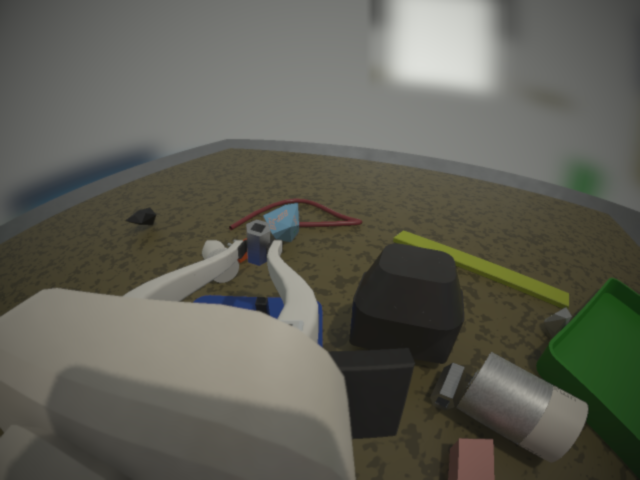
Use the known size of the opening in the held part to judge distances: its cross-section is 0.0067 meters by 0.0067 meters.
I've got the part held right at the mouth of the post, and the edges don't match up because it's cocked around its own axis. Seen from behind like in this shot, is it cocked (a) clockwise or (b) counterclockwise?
a

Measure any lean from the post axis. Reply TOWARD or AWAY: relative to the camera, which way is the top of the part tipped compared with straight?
TOWARD

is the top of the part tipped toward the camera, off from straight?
yes

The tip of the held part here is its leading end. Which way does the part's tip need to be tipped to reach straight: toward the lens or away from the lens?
Toward the lens, by 15°.

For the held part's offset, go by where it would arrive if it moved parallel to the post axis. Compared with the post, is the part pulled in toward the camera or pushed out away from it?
Pushed out

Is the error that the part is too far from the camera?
Yes

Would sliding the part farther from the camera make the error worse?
Yes

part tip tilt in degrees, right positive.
-5

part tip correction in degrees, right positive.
5
